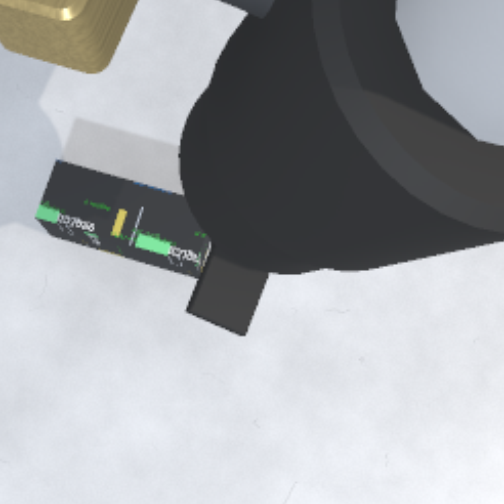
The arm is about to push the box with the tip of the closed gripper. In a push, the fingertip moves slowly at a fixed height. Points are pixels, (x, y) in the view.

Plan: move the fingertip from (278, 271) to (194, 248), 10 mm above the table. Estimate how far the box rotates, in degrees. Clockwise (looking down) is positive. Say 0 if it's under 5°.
0
